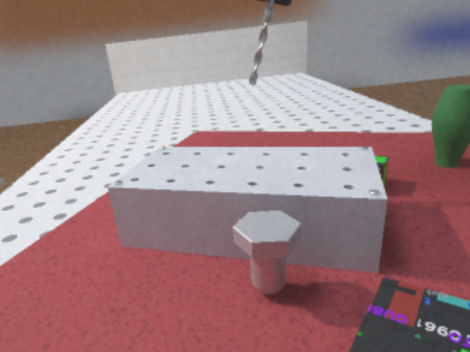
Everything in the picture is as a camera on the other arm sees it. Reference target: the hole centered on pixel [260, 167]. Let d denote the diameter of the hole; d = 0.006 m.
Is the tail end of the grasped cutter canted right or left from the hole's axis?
right
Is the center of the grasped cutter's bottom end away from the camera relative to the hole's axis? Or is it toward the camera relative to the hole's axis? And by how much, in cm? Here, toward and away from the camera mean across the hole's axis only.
Can't tell exactly from this view: probably between 4.00 cm away and 5.20 cm away. I'd look again from closer, or from another side.
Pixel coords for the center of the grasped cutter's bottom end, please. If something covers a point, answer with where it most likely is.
(251, 84)
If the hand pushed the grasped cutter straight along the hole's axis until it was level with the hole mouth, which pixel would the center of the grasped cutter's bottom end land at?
(254, 147)
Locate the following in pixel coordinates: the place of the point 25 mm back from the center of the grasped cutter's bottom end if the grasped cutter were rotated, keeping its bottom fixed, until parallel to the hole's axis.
(250, 47)
